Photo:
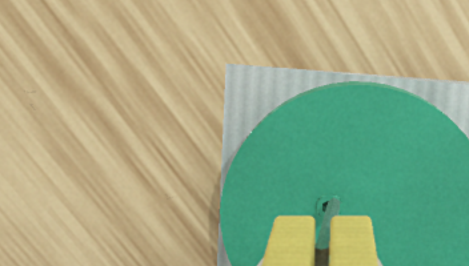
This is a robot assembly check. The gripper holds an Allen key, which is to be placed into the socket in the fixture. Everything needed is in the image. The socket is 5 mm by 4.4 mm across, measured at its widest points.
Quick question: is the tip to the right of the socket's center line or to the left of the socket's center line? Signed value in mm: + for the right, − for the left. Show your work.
Tip at [334, 203], socket at [329, 207]
Gap along the axis ≈ 3.0 mm
Pushed straight in, it lands at [334, 200]
Its miss has a component of 5.0 px to the right
Scale that way ≈ 3.13 px/mm
Offset = 5.0 / 3.13 = 1.6 mm
Final answer: 1.6
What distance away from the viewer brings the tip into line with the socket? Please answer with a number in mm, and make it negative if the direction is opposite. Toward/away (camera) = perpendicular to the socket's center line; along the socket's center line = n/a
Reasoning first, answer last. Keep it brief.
Tip at [334, 203], socket at [329, 207]
Gap along the axis ≈ 3.0 mm
Pushed straight in, it lands at [334, 200]
Its miss has a component of 7.1 px toward the viewer
Scale that way ≈ 2.96 px/mm
Offset = 7.1 / 2.96 = 2.4 mm
Final answer: 2.4
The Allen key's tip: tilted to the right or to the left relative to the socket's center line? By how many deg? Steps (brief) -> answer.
Tip at [334, 203]
30 mm back along its center line: [324, 243]
If it were straight, that would be at [333, 244]
The difference has a component of 9.6 px to the left
At about 3.84 px/mm, that's 9.6 / 3.84 = 2.5 mm
Its rear end leans asin(2.5 / 30) = 5° that way, so its tip points to the right
Final answer: right, 5°
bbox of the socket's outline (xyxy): [322, 200, 336, 214]
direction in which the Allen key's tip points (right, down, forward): [0.08, -0.21, 0.97]
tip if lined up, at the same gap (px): [329, 210]
